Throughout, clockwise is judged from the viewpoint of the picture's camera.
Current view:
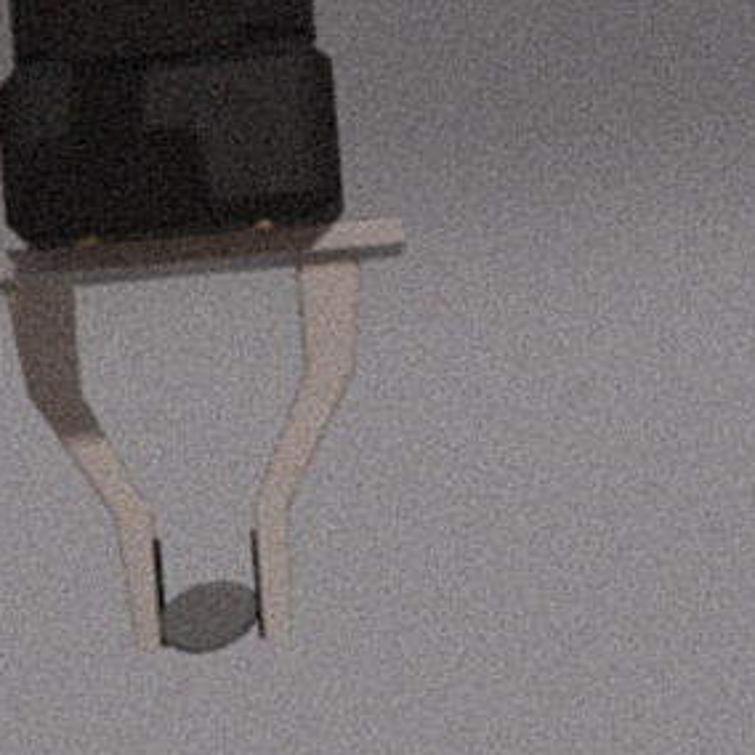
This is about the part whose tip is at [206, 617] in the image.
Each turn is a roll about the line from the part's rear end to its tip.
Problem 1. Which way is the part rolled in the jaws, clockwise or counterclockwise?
Counterclockwise
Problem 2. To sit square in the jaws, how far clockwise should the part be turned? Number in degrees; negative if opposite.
14
